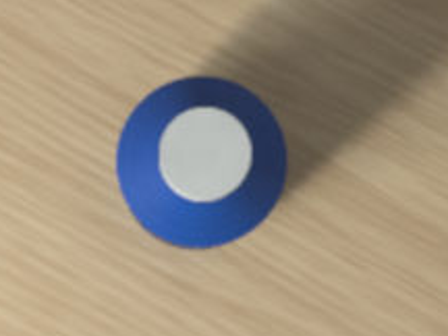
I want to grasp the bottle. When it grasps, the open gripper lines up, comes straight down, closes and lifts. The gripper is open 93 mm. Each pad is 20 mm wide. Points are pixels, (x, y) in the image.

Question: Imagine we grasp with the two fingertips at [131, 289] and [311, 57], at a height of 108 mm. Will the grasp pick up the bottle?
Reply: Yes
